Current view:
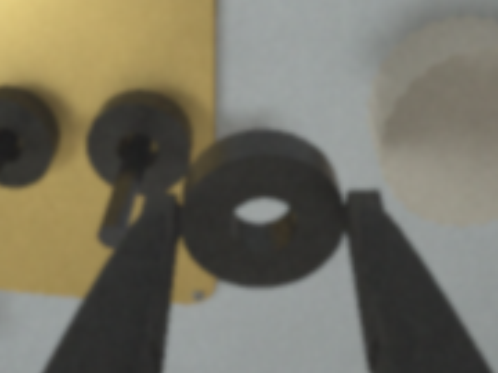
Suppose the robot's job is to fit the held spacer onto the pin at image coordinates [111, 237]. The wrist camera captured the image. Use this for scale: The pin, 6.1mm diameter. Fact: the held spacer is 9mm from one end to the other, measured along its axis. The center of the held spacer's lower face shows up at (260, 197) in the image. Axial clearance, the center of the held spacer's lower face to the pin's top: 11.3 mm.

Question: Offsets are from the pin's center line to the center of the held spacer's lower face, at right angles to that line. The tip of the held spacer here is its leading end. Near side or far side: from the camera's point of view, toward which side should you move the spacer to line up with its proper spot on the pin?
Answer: Far side

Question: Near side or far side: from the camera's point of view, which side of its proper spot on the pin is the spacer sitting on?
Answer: Near side

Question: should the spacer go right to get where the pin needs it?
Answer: no

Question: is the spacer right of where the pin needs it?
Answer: yes

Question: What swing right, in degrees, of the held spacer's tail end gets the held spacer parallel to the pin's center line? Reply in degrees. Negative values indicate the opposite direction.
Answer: -3
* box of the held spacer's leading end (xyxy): [182, 128, 338, 257]
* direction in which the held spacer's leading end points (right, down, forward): [-0.07, -0.40, 0.91]
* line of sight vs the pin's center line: 40°
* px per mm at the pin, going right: 4.8
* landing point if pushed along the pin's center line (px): (260, 163)
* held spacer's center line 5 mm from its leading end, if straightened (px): (260, 213)
